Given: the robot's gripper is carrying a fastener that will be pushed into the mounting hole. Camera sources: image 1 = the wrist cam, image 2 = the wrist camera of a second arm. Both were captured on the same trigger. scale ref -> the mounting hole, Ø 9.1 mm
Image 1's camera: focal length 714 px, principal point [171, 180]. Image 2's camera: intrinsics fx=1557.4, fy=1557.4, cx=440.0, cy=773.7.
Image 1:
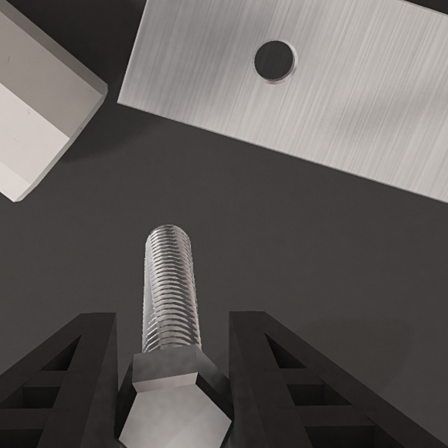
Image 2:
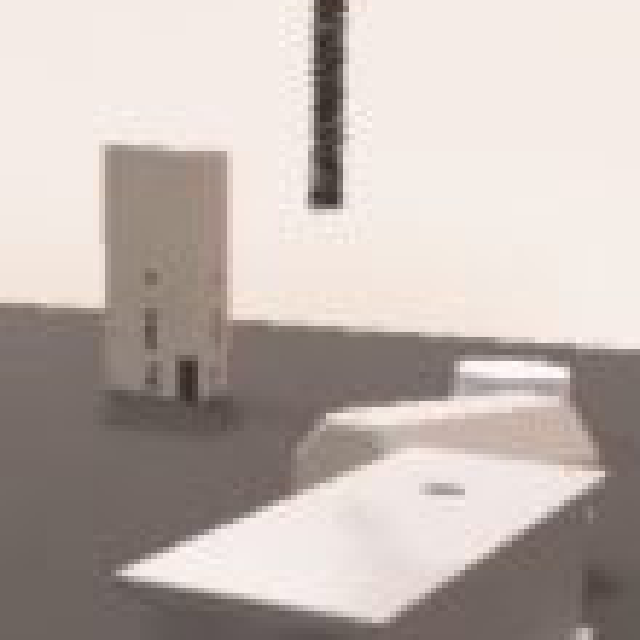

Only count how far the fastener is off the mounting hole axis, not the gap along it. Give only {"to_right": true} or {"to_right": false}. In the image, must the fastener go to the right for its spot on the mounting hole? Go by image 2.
{"to_right": true}
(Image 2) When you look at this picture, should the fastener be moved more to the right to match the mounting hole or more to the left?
right
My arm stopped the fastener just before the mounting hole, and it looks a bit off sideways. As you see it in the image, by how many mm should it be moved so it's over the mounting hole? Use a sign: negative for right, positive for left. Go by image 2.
-23.3 mm
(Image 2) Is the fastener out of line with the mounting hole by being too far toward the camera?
No
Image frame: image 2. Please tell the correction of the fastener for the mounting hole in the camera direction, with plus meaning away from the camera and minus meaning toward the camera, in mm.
-26.3 mm
